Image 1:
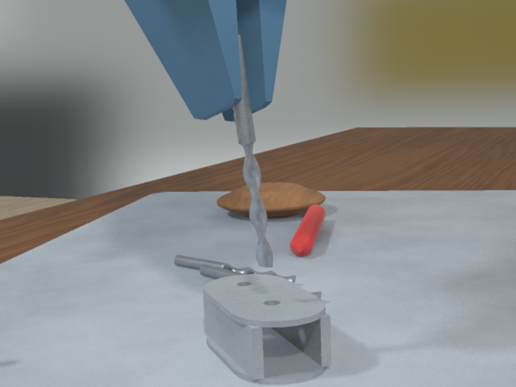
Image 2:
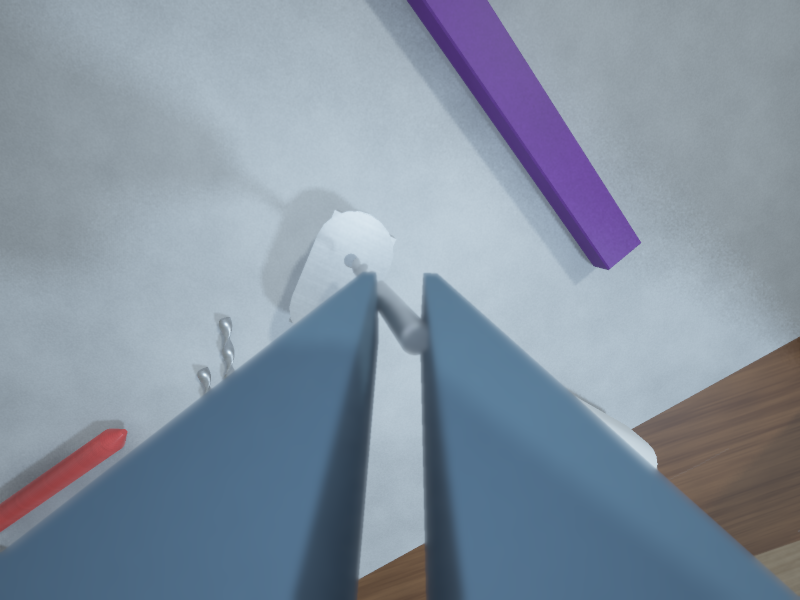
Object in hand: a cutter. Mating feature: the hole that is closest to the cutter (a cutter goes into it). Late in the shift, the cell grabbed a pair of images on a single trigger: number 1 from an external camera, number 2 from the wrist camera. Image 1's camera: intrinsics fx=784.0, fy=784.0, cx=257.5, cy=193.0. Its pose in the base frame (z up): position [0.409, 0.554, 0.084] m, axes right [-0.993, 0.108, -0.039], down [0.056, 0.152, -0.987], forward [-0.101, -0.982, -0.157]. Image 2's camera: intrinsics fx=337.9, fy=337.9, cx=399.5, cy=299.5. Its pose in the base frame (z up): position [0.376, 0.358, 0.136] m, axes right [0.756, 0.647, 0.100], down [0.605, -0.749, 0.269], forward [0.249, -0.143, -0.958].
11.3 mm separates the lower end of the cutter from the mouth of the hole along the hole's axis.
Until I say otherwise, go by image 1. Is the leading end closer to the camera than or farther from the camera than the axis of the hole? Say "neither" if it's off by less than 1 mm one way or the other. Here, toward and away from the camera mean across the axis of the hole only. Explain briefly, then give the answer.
Leading end at (265, 265), hole at (271, 302)
Gap along the axis ≈ 11.3 mm
Pushed straight in, it lands at (267, 305)
Its miss has a component of 2.1 px closer to the camera
Scale that way ≈ 1.05 px/mm
Offset = 2.1 / 1.05 = 2.0 mm
Answer: closer
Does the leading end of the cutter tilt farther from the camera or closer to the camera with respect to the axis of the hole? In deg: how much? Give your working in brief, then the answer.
If it were straight, the cutter would be seen about 76° from end-on
It's seen about 69° from end-on
Its tail end leans 76 - 69 = 7° closer to the camera, so its leading end points farther from the camera
Answer: farther, 7 degrees
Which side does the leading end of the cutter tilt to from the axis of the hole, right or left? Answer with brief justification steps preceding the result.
Leading end at (265, 265)
30 mm back along its center line: (250, 162)
If it were straight, that would be at (261, 159)
The difference has a component of 11.4 px left
At about 3.69 px/mm, that's 11.4 / 3.69 = 3.1 mm
Its tail end leans asin(3.1 / 30) = 6° that way, so its leading end points right
Answer: right
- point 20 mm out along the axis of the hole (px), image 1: (269, 233)
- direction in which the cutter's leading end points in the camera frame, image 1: [0.14, 0.95, 0.26]
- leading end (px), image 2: (357, 265)
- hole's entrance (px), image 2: (351, 260)
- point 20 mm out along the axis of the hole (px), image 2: (348, 271)
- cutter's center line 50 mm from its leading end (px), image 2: (394, 311)
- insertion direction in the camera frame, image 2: [-0.10, -0.27, 0.96]
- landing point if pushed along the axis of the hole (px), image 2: (358, 259)
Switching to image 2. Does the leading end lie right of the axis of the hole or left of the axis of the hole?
right
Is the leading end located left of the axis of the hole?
no
